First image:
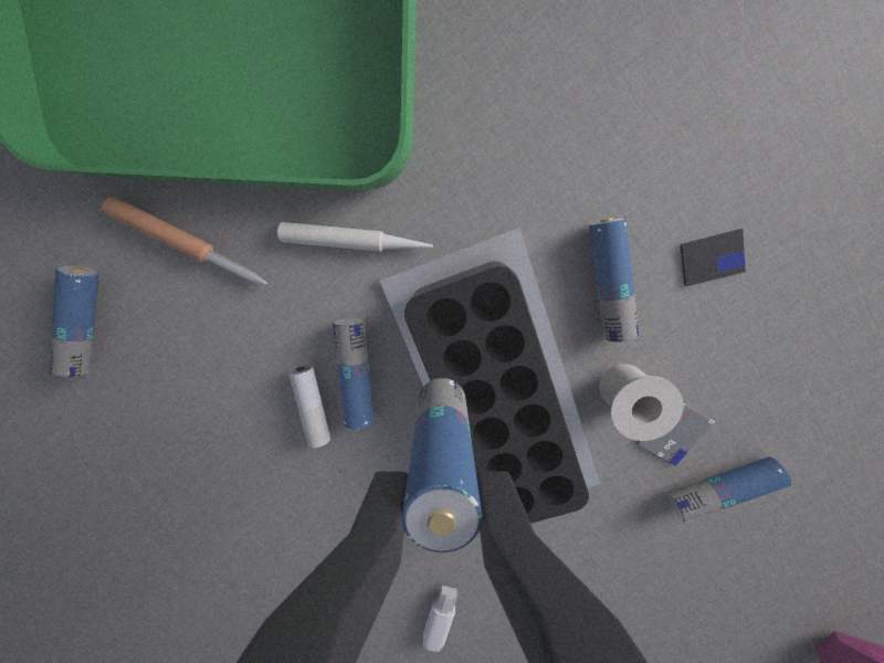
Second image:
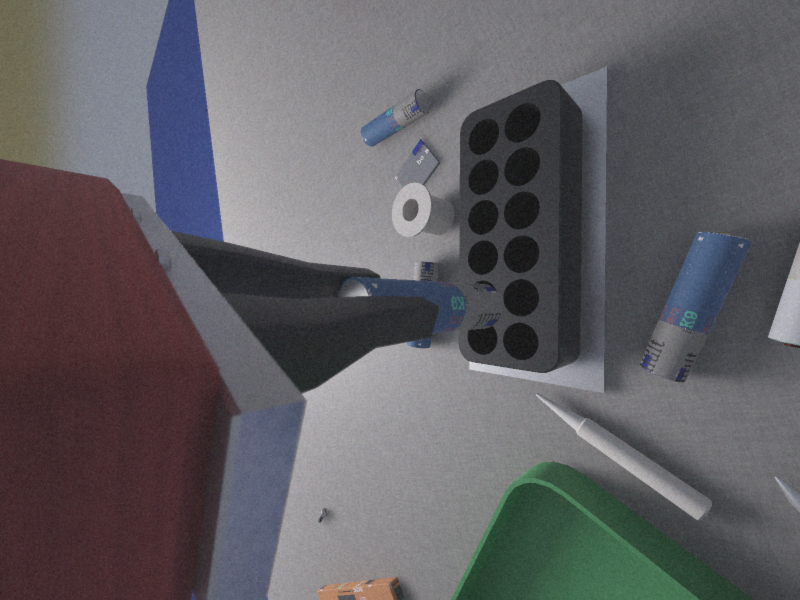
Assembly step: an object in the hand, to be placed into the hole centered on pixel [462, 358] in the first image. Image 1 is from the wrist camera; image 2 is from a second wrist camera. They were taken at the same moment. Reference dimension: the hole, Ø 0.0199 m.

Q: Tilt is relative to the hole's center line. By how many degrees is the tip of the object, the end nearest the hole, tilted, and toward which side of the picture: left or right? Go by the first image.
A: 2° to the left

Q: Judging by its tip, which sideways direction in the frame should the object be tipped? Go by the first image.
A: Right

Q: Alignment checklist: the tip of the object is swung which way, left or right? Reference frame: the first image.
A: left

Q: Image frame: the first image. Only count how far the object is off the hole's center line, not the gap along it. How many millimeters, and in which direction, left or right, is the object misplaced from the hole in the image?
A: 8.4 mm, left

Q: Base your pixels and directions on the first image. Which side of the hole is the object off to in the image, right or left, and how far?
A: Left, 8.4 mm
